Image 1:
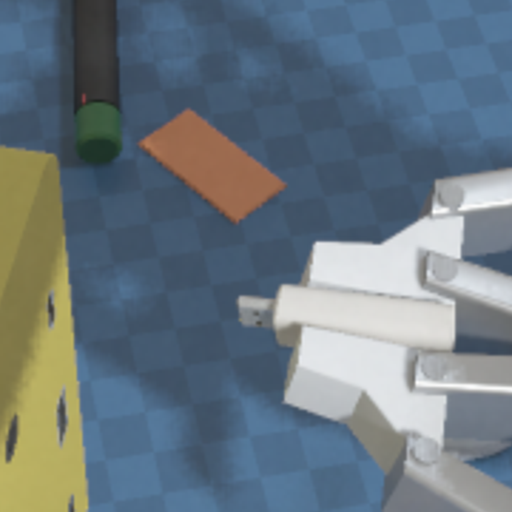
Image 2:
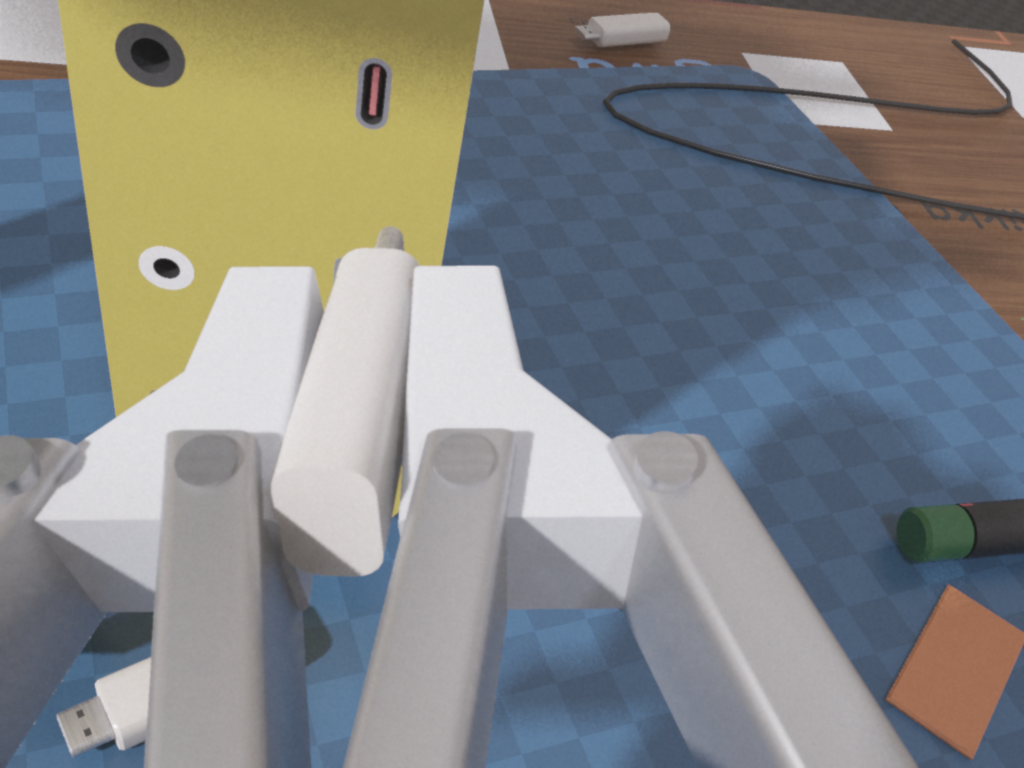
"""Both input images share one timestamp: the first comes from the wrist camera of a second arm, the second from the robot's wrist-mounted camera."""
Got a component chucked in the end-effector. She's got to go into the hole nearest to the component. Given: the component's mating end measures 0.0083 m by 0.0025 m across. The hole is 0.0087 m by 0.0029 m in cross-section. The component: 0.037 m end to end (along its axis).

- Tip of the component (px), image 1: [240, 310]
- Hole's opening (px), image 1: [51, 310]
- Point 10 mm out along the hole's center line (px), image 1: [106, 319]
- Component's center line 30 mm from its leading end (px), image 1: [410, 330]
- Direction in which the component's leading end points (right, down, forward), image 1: [-0.96, -0.10, 0.25]
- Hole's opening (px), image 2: [373, 94]
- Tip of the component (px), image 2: [393, 260]
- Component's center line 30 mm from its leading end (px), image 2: [344, 459]
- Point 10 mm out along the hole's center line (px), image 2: [363, 136]
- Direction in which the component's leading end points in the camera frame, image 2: [0.04, -0.63, 0.78]
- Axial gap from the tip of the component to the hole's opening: 33.0 mm
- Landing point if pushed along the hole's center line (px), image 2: [422, 99]
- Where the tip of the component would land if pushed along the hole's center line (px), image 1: [59, 282]
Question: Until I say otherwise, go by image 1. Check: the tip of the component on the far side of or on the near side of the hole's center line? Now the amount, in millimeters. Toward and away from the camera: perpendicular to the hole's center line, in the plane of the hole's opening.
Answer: Far side, 3.2 mm
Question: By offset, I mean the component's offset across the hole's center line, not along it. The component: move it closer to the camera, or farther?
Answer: Closer
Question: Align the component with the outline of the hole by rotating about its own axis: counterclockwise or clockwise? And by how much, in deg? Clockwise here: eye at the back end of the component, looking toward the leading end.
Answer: Clockwise, 10°
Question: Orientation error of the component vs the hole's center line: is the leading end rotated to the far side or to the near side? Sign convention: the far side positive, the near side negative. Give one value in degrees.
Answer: 6
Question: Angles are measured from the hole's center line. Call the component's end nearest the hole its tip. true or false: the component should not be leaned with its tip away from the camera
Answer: true
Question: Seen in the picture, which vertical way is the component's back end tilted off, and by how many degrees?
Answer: Up, 2°
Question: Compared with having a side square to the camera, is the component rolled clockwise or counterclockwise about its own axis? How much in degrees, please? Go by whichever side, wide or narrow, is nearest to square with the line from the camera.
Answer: Can't tell exactly from this view: somewhere between 33° clockwise and 4° clockwise. A closer look or another angle would help.
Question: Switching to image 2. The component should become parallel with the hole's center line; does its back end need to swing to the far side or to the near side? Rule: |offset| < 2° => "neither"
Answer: Far side
